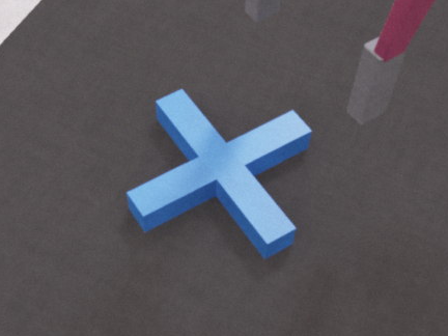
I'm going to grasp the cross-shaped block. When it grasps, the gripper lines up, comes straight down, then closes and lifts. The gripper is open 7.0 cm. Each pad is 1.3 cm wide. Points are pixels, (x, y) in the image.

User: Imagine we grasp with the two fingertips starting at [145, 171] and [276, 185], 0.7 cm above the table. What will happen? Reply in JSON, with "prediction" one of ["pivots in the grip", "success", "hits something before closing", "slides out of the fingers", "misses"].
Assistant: {"prediction": "success"}
